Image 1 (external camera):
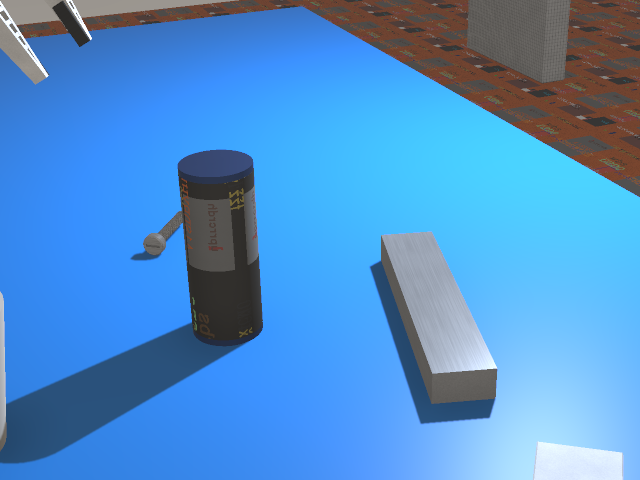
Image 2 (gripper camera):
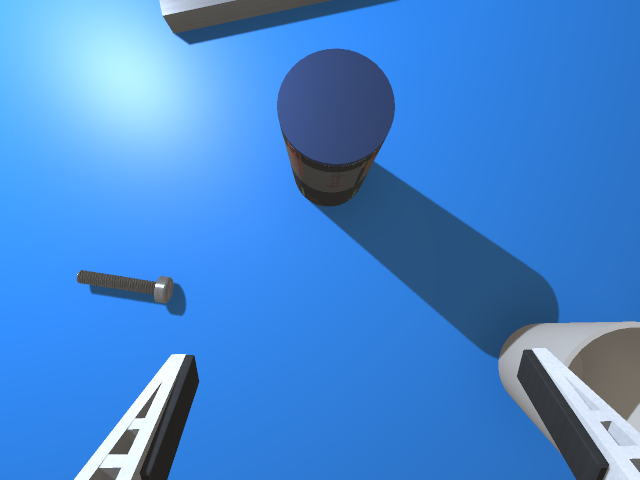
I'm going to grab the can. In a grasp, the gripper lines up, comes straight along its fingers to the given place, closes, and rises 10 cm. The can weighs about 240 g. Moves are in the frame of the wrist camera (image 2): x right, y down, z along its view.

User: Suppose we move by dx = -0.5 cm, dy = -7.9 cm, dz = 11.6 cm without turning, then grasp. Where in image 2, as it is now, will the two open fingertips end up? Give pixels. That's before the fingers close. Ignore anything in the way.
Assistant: [251, 154] and [408, 152]

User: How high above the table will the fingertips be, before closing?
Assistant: 9.7 cm

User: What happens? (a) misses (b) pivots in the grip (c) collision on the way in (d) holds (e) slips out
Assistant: d

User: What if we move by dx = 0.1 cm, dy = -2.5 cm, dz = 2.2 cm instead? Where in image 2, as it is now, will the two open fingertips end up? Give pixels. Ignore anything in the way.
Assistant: [220, 266] and [488, 262]

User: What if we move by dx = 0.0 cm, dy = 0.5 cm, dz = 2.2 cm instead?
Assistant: [217, 363] and [486, 359]

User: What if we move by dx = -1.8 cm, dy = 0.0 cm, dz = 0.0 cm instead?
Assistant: [129, 367] and [451, 362]

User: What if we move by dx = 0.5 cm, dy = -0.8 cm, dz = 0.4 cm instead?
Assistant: [221, 335] and [532, 330]
